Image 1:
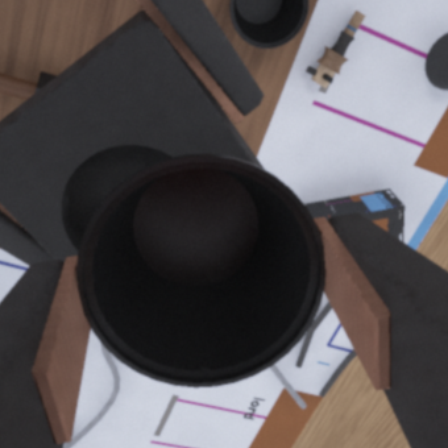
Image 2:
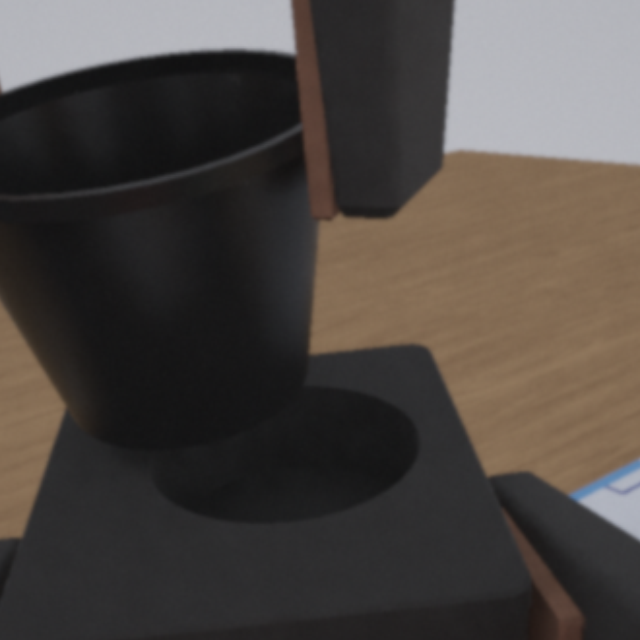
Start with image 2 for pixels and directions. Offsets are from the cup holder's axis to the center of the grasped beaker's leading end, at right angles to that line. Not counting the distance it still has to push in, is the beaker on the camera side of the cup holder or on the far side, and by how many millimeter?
On the far side, 9.9 mm.

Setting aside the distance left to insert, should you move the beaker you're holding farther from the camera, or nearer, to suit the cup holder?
Nearer

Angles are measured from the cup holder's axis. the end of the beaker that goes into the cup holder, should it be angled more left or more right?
left

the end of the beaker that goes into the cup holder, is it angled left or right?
right

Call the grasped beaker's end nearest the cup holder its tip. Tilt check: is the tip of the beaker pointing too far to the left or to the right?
right

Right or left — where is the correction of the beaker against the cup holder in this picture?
Right

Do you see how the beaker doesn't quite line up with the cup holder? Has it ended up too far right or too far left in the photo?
It's ended up too far left.

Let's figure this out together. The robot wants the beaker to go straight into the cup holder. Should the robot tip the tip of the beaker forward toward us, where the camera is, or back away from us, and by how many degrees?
Forward toward us, 6 degrees.

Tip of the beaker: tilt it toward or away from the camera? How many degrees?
Toward, 6°

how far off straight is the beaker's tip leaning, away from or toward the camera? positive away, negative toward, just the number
+6°
